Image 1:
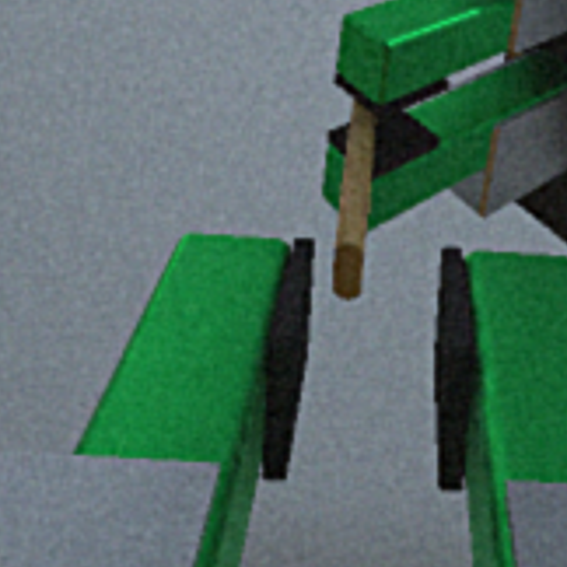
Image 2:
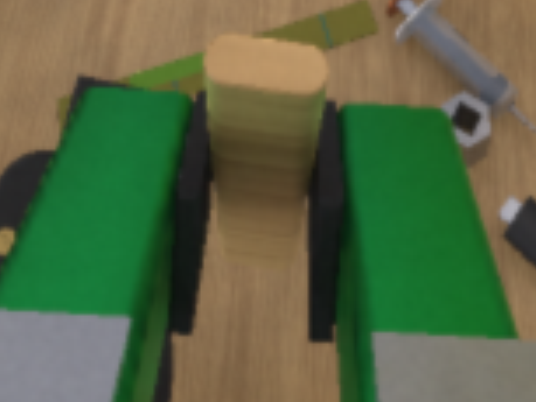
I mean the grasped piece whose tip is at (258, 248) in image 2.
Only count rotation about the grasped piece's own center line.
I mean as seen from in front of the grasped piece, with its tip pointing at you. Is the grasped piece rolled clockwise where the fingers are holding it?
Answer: no

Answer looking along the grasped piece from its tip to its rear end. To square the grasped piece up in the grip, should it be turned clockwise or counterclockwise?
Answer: clockwise

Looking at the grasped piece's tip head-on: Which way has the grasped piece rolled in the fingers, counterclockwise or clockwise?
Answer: counterclockwise
